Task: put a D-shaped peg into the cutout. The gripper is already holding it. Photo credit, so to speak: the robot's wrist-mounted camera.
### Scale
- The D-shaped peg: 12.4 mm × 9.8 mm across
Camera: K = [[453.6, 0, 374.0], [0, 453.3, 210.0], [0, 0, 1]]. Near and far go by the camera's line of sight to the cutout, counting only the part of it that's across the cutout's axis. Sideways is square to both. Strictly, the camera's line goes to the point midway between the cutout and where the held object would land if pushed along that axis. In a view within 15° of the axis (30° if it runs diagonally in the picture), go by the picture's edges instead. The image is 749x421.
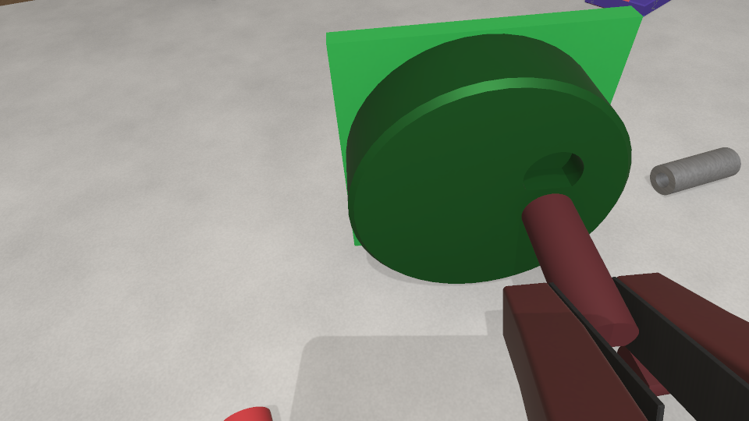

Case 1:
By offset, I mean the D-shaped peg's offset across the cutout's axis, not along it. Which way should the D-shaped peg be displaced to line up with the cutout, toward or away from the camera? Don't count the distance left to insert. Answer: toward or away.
toward

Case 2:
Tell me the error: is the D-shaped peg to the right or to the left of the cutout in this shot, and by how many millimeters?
To the left, 5 millimeters

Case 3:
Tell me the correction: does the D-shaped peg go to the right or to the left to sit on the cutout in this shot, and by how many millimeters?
To the right, 5 millimeters

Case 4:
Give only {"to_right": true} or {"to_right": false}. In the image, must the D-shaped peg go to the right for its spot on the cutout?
{"to_right": true}
